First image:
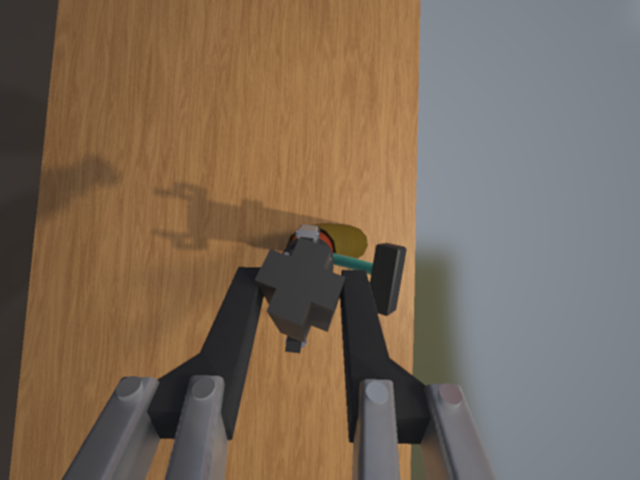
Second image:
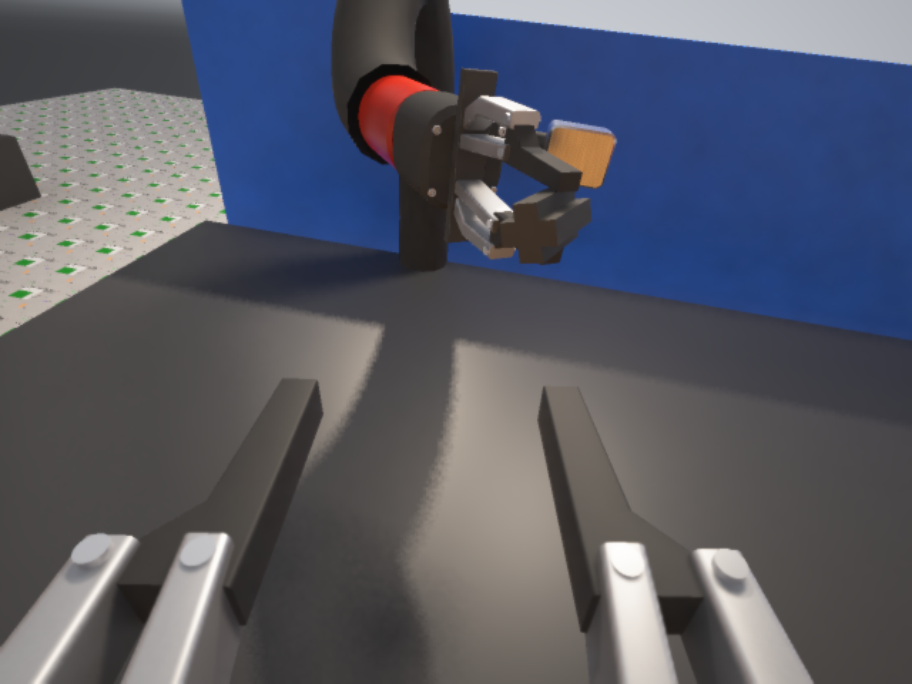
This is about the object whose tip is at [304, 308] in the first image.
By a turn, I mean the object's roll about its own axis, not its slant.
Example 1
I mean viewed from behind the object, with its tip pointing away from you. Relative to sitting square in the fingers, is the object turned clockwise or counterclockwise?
clockwise
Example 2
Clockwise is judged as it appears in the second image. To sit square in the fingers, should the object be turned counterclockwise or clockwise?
clockwise
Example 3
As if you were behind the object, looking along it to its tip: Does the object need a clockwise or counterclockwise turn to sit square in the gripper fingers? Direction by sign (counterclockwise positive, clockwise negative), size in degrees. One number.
+20
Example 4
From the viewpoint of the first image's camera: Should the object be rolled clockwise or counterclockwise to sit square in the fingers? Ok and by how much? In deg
counterclockwise, 20 deg
